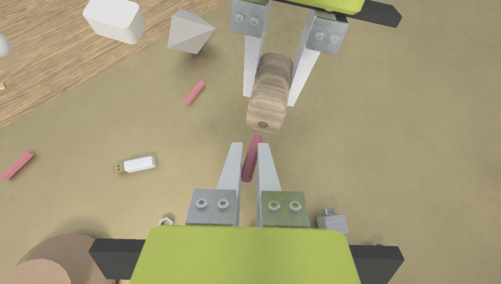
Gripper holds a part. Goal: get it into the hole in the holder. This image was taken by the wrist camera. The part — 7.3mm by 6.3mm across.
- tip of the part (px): [257, 137]
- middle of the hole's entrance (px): [262, 125]
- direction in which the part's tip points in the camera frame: [0.23, -0.76, 0.61]
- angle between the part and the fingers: 20°
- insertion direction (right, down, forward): [0.19, -0.82, 0.53]
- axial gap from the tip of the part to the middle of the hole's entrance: 13 mm
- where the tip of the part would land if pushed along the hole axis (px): [260, 122]

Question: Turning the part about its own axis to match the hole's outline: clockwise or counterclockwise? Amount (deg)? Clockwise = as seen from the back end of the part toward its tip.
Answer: Can't tell exactly from this view: probably between 21° clockwise and 16° counterclockwise. I'd look again from closer, or from another side.

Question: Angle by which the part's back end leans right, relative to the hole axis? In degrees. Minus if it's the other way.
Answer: -3

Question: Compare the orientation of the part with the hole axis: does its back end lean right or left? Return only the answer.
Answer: left

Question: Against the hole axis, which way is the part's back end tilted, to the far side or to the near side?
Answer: near side

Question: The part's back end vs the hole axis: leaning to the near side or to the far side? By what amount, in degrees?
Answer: near side, 5°

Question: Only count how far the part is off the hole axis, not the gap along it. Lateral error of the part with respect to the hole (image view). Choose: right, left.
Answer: Left

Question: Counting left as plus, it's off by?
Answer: 2 mm
